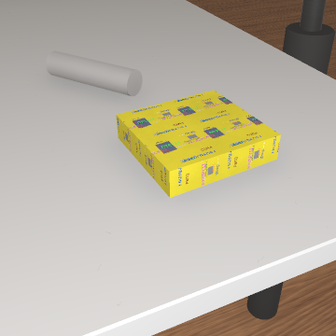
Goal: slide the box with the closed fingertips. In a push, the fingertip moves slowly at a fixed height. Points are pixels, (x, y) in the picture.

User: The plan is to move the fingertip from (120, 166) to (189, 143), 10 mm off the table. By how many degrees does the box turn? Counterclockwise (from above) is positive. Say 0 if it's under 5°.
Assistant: 0
